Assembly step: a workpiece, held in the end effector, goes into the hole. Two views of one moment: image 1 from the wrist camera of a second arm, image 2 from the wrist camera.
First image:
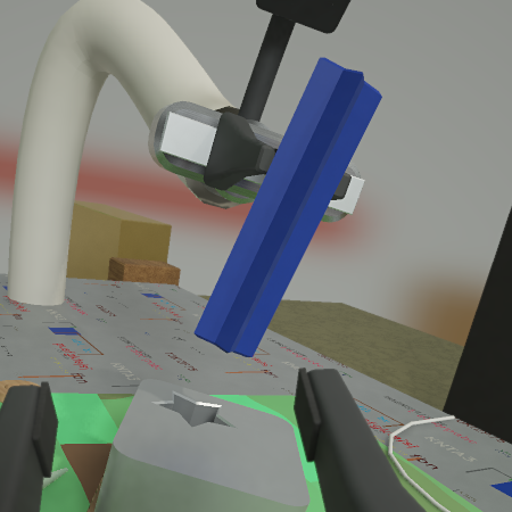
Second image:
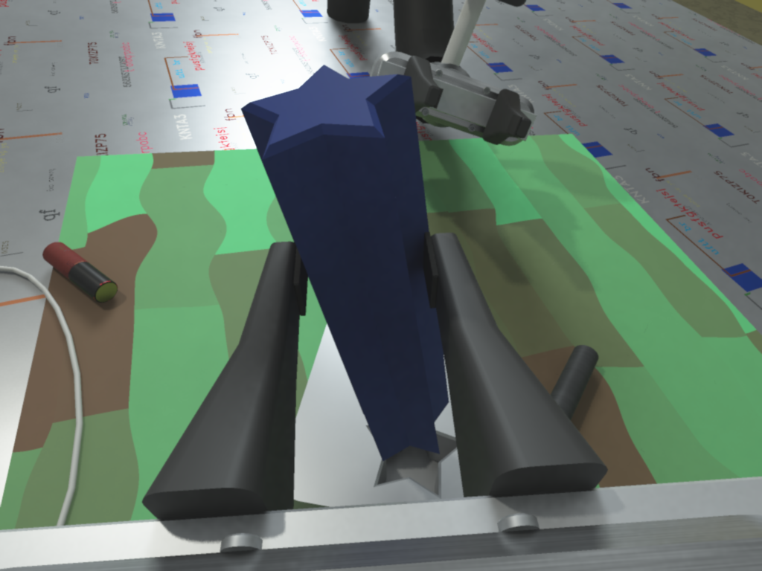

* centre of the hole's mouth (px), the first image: (195, 410)
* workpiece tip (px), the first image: (220, 344)
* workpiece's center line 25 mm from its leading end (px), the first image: (243, 295)
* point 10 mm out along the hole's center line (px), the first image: (201, 391)
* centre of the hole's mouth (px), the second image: (413, 448)
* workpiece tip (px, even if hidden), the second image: (407, 422)
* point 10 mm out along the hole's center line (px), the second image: (414, 437)
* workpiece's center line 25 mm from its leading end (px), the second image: (398, 387)
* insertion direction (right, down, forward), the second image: [0.02, 0.69, 0.72]
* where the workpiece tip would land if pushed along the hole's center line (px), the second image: (405, 462)
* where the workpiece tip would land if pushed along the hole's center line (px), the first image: (200, 407)

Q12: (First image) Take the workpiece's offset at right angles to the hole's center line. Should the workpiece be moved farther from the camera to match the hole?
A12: No

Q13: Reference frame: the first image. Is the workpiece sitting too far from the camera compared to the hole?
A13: Yes

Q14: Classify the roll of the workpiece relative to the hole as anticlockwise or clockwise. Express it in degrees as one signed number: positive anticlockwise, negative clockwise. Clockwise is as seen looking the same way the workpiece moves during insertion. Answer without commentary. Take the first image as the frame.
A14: 13.7

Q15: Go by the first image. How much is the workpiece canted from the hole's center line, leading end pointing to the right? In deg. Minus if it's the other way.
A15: -7.5

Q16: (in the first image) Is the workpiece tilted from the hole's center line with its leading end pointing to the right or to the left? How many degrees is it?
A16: left, 7.5 degrees

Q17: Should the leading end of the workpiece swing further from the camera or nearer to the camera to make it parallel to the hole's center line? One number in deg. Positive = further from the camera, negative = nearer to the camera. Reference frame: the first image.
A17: 3.6

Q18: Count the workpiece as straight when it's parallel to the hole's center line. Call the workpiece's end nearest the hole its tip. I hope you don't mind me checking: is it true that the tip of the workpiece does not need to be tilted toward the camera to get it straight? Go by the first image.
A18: Yes

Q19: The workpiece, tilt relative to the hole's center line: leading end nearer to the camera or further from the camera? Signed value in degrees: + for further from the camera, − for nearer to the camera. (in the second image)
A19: 2.6

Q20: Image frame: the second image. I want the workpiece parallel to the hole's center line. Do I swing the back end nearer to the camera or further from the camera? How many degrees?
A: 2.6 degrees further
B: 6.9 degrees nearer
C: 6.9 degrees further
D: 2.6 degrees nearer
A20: A
